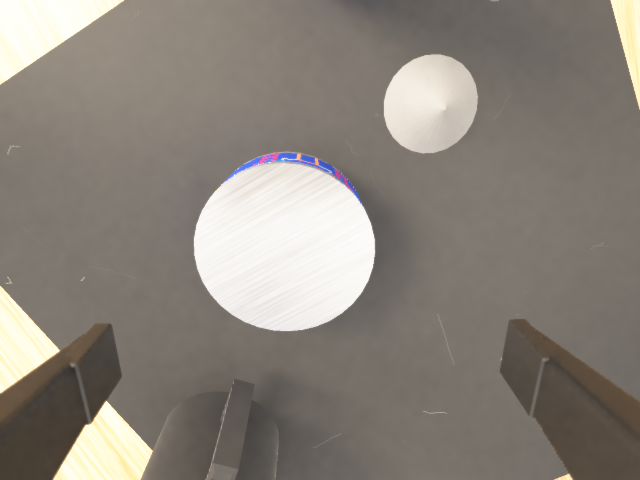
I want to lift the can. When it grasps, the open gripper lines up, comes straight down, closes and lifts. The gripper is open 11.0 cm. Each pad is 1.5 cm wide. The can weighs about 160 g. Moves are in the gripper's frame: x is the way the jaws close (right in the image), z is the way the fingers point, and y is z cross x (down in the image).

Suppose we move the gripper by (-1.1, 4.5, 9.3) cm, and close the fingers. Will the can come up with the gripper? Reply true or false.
false
